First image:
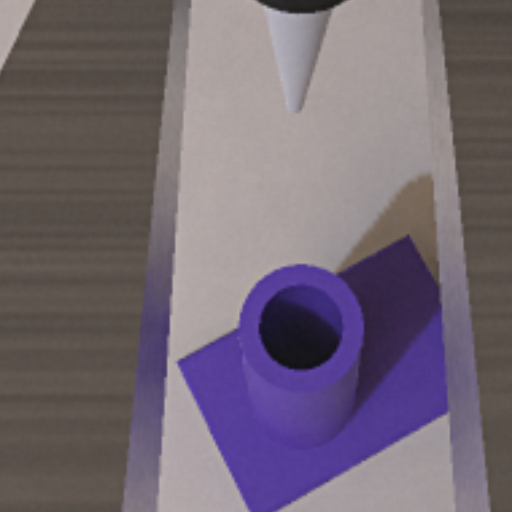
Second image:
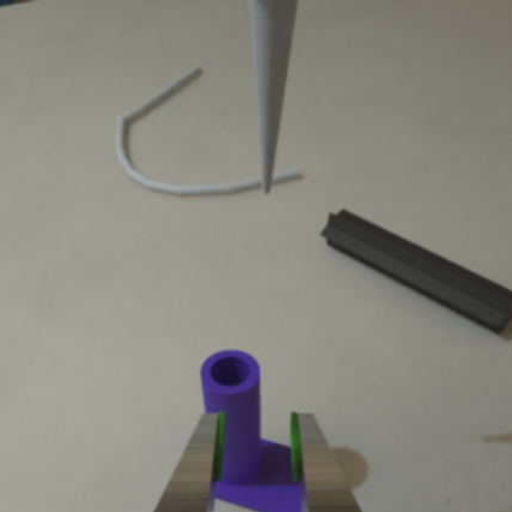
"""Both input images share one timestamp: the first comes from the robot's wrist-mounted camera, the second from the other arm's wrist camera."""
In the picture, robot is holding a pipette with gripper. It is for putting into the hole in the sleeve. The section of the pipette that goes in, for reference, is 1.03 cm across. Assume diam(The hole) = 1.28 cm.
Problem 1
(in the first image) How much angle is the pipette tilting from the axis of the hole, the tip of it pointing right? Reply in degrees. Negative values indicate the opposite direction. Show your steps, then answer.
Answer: Tip at (294, 105)
20 mm back along its center line: (297, 44)
If it were straight, that would be at (293, 48)
The difference has a component of 3.3 px right
At about 8.44 px/mm, that's 3.3 / 8.44 = 0.4 mm
Its tail end leans asin(0.4 / 20) = 1° that way, so its tip points left
=> -1
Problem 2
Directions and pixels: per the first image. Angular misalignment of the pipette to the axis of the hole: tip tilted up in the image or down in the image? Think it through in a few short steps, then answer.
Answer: Tip at (294, 105)
20 mm back along its center line: (297, 44)
If it were straight, that would be at (293, 48)
The difference has a component of 4.8 px up in the image
At about 7.93 px/mm, that's 4.8 / 7.93 = 0.6 mm
Its tail end leans asin(0.6 / 20) = 2° that way, so its tip points down in the image
=> Down
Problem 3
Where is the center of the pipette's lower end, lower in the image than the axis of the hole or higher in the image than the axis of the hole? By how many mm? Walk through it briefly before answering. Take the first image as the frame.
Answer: Tip at (294, 105), hole at (301, 327)
Gap along the axis ≈ 55.2 mm
Pushed straight in, it lands at (296, 224)
Its miss has a component of 102.5 px up in the image
Scale that way ≈ 6.5 px/mm
Offset = 102.5 / 6.5 = 15.8 mm
=> 15.8 mm higher
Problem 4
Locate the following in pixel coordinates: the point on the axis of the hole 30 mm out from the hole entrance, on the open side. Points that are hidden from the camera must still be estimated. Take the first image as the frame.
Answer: (300, 277)
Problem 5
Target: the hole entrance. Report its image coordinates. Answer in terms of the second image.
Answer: (230, 371)
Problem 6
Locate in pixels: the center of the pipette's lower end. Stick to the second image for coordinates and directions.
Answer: (266, 191)
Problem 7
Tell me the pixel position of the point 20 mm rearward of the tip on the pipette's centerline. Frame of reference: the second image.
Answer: (269, 110)
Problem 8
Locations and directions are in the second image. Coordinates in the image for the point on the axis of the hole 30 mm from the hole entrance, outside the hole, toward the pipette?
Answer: (225, 297)
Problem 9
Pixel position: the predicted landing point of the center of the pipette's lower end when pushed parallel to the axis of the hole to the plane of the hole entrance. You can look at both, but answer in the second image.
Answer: (265, 346)
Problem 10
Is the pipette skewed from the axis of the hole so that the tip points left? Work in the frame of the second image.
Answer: Yes
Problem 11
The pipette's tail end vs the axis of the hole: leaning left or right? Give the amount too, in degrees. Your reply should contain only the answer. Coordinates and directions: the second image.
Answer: 2° right
